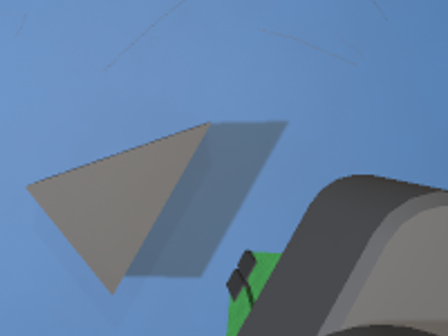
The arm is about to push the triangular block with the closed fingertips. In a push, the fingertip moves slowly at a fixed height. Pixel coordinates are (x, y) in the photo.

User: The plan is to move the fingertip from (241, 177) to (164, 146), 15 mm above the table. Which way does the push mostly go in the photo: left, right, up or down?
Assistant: left

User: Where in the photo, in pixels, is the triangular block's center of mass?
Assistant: (119, 196)

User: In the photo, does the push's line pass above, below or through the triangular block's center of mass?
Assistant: Above it

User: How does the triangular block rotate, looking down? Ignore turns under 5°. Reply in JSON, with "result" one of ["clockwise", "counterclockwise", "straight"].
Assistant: {"result": "counterclockwise"}
